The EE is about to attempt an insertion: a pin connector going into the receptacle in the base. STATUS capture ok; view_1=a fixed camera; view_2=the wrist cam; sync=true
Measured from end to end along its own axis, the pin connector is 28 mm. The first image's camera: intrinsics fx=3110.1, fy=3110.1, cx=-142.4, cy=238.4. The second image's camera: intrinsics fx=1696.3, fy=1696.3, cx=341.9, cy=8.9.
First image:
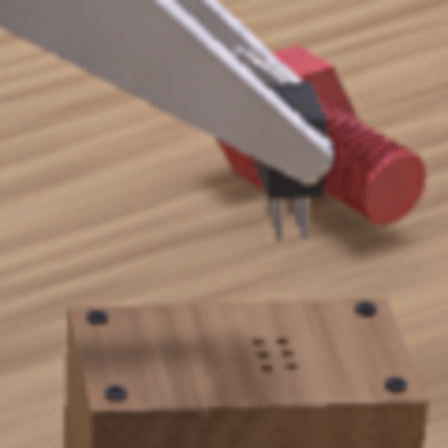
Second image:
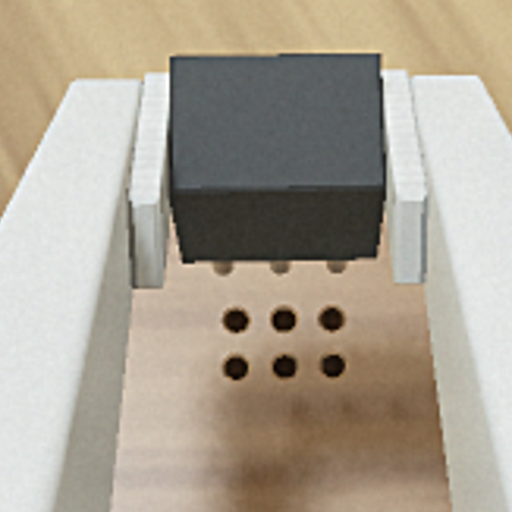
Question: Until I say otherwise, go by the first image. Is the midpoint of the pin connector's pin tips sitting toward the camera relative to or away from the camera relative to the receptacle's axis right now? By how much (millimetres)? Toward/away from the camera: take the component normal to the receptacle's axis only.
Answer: 0 mm
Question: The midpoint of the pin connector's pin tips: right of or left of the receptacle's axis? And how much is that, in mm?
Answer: right, 1 mm
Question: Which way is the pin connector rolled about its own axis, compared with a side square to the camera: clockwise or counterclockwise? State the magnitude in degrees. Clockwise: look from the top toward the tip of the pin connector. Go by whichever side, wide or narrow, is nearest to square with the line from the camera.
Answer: Hard to tell from this view: probably between 2 degrees counterclockwise and 31 degrees counterclockwise. A closer look or another angle would help.
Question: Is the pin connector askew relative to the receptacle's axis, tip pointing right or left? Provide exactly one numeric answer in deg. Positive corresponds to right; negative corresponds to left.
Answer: 2
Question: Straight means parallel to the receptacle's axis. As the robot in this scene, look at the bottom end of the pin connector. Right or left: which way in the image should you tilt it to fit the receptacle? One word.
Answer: left
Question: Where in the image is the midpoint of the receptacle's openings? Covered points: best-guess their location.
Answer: [275, 353]
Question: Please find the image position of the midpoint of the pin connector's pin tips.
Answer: [287, 225]
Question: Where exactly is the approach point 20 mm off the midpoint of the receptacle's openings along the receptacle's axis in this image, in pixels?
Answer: [281, 268]
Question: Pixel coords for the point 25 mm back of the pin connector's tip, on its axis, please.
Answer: [290, 113]
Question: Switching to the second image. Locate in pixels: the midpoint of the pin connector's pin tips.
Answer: [279, 236]
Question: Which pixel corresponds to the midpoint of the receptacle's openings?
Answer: [284, 342]
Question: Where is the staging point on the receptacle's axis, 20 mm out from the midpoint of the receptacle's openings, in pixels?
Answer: [284, 279]
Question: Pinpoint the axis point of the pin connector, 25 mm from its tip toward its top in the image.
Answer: [277, 134]
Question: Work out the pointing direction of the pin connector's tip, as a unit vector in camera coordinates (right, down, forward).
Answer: [-0.02, 0.44, 0.90]
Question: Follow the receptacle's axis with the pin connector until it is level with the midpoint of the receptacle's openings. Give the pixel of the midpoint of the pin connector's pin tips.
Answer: [281, 336]
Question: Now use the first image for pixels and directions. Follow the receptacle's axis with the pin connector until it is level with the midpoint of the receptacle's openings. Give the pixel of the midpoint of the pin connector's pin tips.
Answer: [278, 352]
